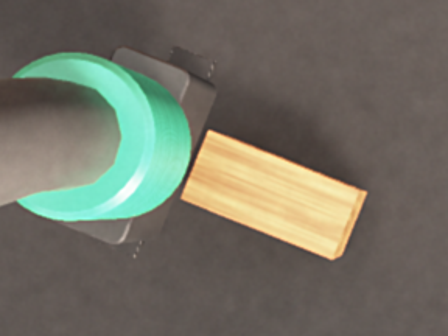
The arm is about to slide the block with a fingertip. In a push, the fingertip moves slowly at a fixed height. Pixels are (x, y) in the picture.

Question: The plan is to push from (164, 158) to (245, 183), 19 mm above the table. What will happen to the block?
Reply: It slides along with almost no turn.
